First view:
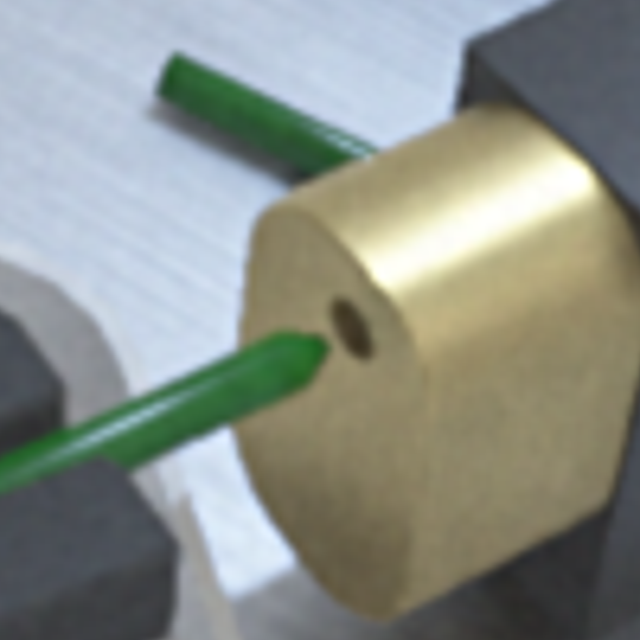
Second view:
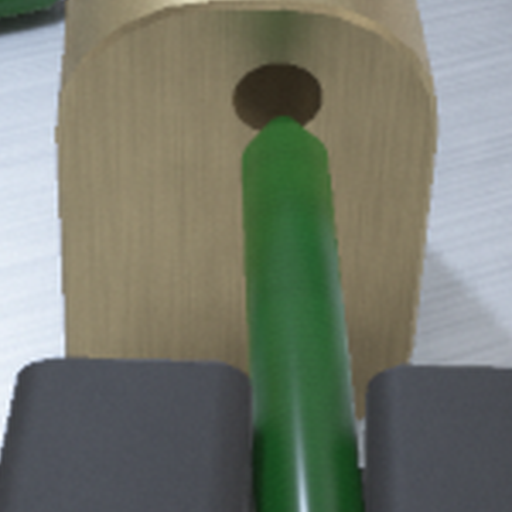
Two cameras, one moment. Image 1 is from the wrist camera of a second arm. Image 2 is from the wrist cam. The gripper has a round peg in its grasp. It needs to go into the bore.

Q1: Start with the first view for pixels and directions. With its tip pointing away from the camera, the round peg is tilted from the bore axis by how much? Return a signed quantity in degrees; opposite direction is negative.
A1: +0.3
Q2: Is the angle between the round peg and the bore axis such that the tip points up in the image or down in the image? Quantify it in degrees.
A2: down, 0.8°
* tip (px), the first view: [324, 344]
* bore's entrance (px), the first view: [351, 329]
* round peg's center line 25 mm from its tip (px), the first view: [103, 448]
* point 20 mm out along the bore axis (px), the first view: [177, 414]
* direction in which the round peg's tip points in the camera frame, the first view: [0.88, -0.34, 0.34]
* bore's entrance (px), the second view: [277, 98]
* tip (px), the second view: [282, 127]
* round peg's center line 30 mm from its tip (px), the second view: [306, 464]
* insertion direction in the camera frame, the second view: [-0.07, -0.52, 0.85]
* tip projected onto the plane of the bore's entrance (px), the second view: [280, 98]
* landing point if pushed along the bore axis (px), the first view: [352, 330]
